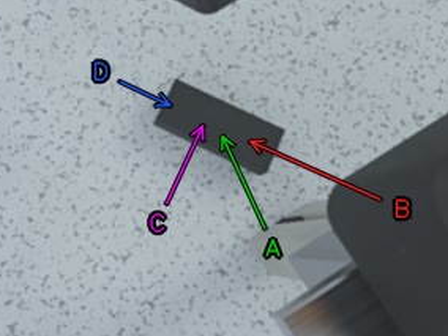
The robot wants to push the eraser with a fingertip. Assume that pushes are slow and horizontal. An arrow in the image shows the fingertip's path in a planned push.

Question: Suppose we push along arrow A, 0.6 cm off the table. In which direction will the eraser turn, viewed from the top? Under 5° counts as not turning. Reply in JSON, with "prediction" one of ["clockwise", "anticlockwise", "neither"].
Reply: {"prediction": "anticlockwise"}
